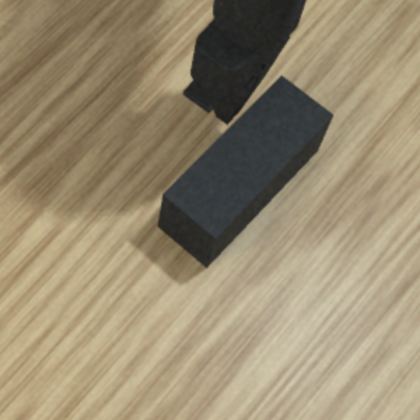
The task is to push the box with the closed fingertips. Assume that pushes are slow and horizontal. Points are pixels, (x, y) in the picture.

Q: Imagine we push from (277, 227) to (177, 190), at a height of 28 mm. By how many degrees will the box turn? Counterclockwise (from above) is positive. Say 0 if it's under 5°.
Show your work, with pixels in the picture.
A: In the picture, it goes mostly left.
The center of mass is at (244, 171).
The push's line passes below the center of mass.
Pushing left, below the center of mass, turns it clockwise.
Answer: -42
